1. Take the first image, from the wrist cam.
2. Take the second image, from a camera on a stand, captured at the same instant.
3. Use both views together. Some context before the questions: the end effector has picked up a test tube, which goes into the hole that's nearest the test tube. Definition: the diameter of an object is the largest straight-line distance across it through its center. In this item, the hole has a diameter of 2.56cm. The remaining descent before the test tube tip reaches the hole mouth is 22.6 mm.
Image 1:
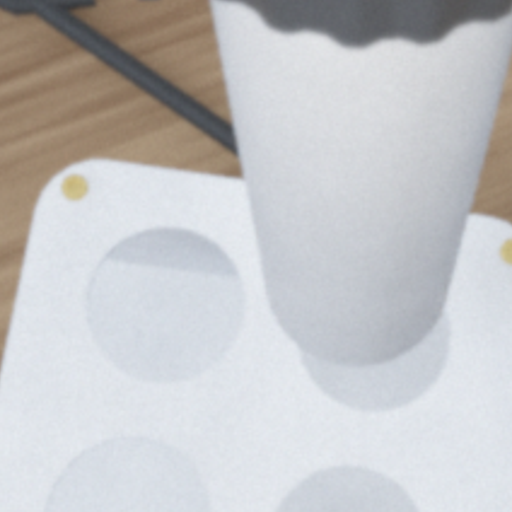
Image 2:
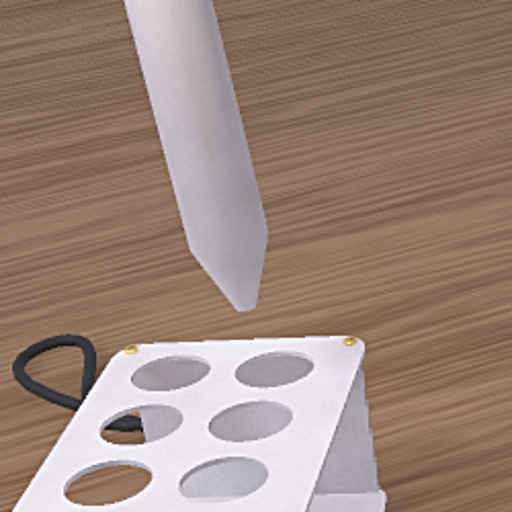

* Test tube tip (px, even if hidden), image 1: (355, 318)
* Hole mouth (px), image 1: (374, 332)
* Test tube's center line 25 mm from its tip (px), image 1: (357, 268)
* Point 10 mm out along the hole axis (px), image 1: (381, 322)
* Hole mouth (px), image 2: (274, 368)
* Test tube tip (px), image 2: (246, 307)
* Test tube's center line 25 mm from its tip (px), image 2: (227, 231)
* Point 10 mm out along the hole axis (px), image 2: (269, 340)
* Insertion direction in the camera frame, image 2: [0.10, 0.87, 0.48]
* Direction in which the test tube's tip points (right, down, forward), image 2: [0.19, 0.90, 0.39]
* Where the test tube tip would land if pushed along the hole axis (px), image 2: (257, 372)
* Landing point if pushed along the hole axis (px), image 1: (342, 341)

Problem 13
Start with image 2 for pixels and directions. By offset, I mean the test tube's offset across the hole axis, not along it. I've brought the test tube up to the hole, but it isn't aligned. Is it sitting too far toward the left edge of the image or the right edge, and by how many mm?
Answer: The left edge, 5 mm

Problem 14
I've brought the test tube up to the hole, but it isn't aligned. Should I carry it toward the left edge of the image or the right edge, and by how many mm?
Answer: The right edge, 5 mm

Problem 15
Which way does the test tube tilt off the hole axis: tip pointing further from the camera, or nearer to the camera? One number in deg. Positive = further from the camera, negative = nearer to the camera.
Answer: -6

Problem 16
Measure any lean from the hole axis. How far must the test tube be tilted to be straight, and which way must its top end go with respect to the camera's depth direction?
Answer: 6 degrees, top end toward the camera

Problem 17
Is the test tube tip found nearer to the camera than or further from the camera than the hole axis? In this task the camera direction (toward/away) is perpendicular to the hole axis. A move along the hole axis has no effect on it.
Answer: Nearer

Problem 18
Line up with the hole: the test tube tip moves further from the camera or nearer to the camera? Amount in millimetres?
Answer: Further, 1 mm

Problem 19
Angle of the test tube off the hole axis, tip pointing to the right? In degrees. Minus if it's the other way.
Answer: 4

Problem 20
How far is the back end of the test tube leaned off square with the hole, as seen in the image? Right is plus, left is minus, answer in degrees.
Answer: -4°

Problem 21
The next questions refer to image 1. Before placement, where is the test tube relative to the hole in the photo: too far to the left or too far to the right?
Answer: It's too far to the left.

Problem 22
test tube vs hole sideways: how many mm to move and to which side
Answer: 5 mm, right
